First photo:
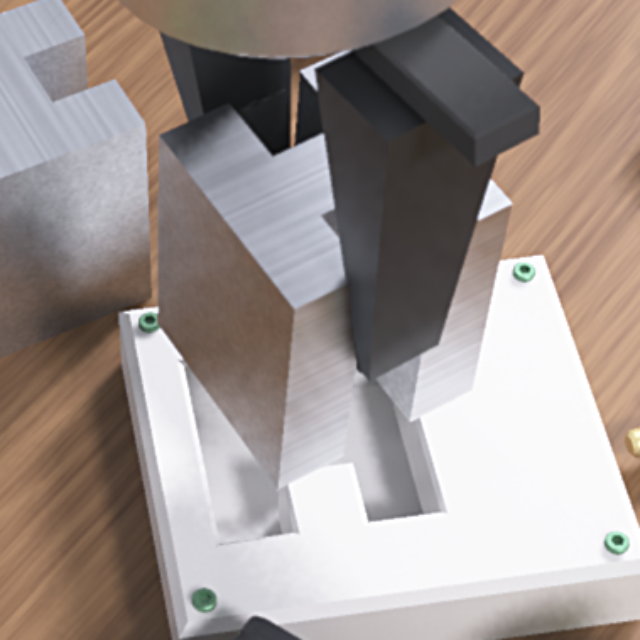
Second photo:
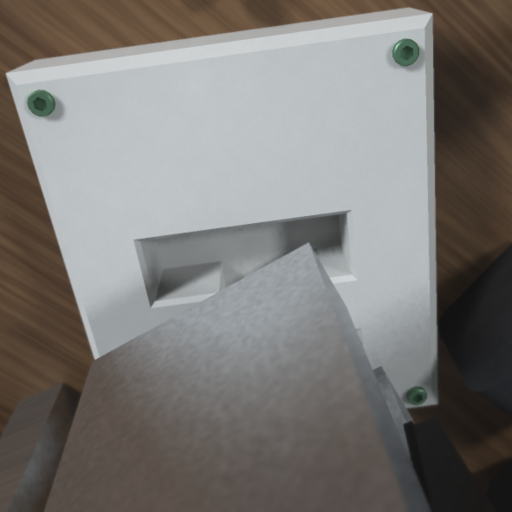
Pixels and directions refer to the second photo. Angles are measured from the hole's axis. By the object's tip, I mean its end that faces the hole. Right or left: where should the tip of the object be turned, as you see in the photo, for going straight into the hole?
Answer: right

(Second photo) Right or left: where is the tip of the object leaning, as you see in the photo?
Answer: left

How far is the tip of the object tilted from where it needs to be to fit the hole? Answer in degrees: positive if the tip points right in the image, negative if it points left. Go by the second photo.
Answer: -3°

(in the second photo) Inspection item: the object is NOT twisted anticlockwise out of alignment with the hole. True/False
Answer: False

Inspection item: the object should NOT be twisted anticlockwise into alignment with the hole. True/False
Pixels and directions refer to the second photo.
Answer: True

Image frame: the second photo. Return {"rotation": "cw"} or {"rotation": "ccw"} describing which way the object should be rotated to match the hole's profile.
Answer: {"rotation": "cw"}
